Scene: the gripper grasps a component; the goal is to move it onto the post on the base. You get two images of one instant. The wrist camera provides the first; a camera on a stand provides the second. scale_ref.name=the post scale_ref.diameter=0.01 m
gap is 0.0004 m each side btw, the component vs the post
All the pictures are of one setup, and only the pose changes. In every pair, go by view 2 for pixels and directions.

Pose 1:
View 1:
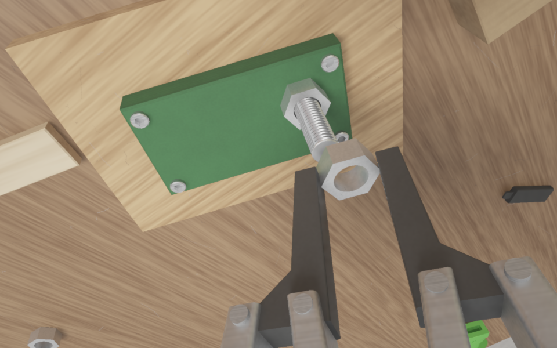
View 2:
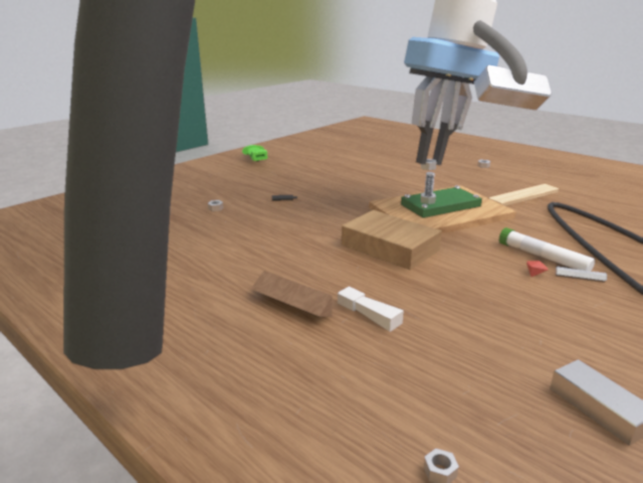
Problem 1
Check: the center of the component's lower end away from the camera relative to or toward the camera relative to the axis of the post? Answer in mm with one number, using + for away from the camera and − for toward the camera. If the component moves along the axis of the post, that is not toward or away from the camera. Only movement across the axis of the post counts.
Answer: -2

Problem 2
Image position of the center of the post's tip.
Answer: [430, 173]

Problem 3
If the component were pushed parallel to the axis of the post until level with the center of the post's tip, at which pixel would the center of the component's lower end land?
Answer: [427, 173]

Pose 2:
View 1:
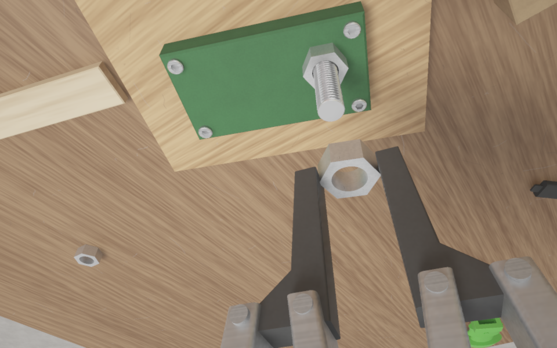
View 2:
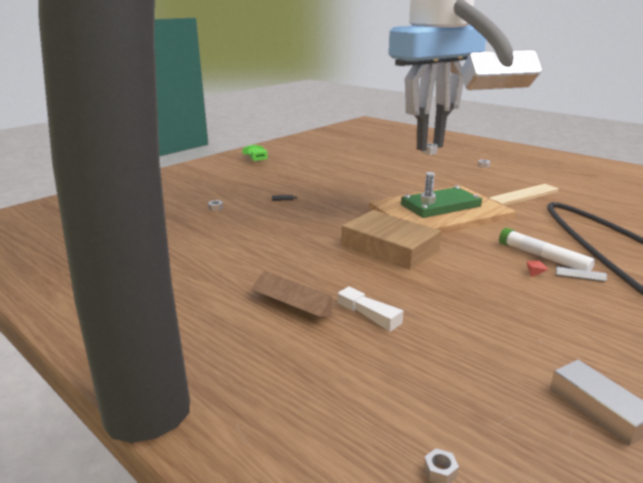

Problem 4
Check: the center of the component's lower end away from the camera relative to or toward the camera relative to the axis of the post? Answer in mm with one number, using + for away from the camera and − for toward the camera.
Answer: 0

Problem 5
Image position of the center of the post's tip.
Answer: [430, 173]

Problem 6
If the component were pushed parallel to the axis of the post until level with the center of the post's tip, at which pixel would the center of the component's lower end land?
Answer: [427, 173]

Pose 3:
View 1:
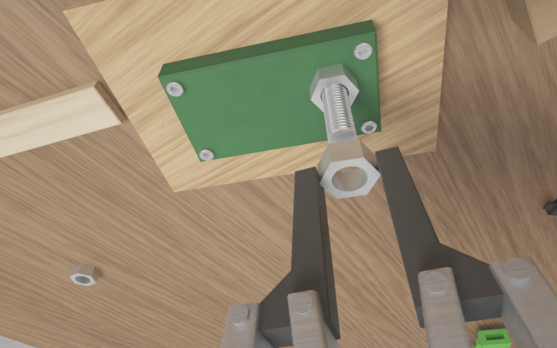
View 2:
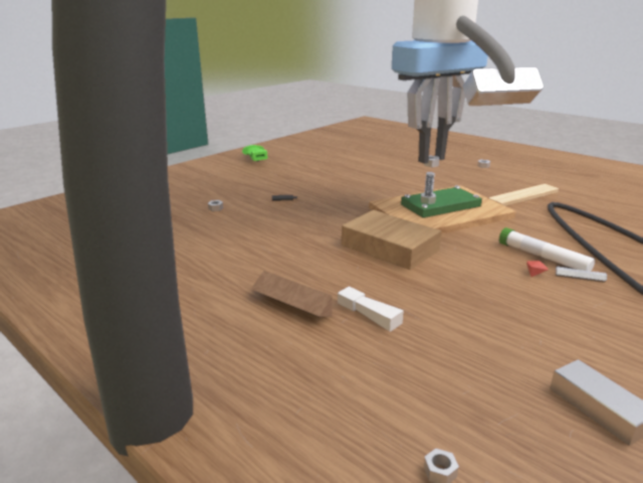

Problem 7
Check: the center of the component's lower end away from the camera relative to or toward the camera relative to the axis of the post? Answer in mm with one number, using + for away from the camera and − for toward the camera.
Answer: 0

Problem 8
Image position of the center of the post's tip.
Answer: [430, 173]

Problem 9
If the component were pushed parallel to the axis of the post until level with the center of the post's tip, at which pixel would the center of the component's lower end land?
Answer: [430, 173]

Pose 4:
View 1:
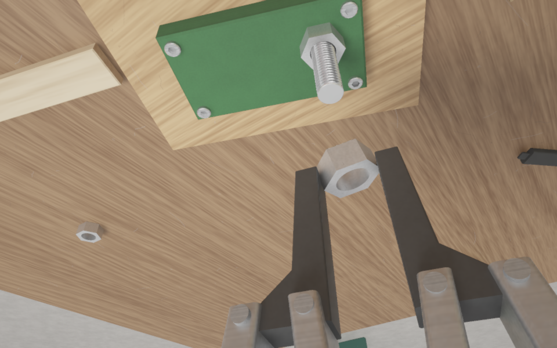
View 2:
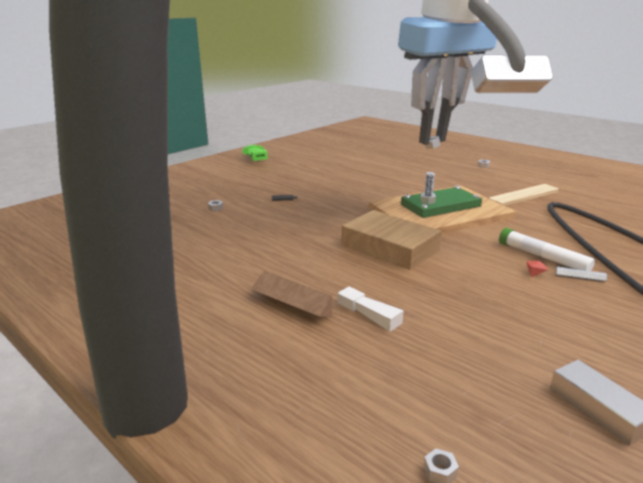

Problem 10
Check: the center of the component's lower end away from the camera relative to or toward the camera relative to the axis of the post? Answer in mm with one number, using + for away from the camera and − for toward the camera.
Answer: 0

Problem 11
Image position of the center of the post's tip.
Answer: [430, 173]

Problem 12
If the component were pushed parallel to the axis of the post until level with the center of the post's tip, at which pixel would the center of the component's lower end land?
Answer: [430, 173]

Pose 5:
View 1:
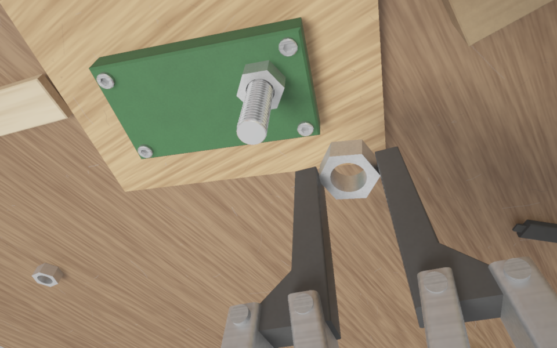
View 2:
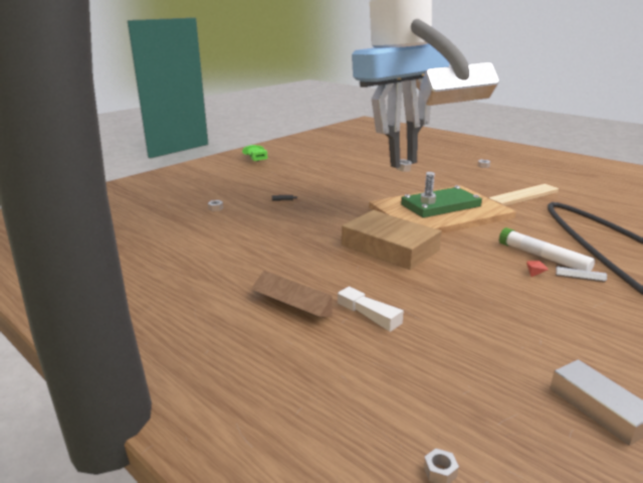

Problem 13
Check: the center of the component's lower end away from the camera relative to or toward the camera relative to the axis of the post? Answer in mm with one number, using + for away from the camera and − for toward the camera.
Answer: -7

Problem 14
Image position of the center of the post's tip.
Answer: [430, 173]

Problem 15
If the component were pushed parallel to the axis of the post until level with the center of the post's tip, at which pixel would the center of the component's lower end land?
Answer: [402, 173]

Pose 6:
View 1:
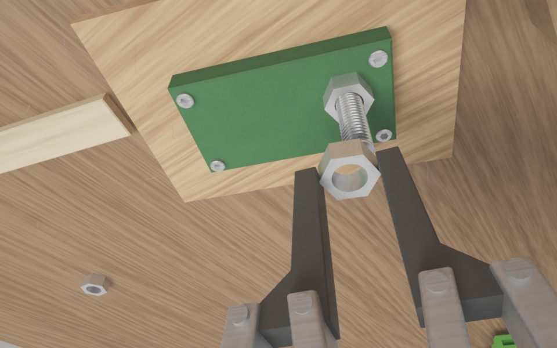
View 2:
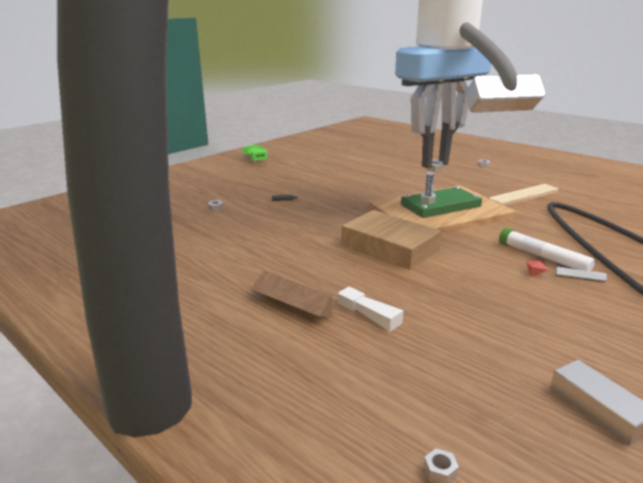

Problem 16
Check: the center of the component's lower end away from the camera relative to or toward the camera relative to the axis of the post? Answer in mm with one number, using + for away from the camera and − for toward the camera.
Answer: 2

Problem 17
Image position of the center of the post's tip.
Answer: [430, 173]

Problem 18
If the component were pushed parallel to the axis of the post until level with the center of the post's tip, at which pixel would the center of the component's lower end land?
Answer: [433, 172]
